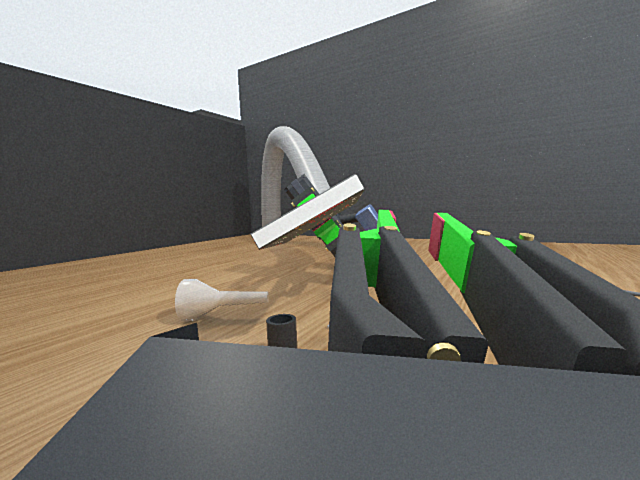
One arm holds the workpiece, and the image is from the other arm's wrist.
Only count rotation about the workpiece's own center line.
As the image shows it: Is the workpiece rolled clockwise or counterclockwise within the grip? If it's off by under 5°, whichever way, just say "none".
Clockwise
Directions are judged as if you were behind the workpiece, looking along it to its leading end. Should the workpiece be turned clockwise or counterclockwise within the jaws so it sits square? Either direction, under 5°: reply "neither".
Clockwise
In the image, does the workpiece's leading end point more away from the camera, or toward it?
Toward
